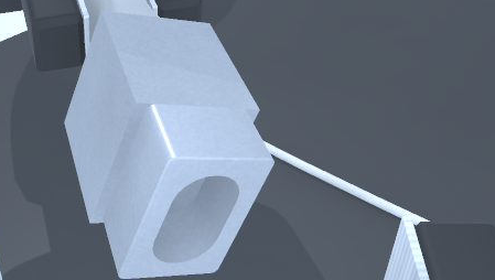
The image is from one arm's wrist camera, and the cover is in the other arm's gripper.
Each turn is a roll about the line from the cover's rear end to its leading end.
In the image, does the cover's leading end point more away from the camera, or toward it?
Toward

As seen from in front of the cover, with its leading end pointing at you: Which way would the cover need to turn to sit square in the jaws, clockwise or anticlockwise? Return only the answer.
Anticlockwise

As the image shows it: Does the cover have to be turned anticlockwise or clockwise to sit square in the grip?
Anticlockwise

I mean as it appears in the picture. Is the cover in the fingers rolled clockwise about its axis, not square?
Yes
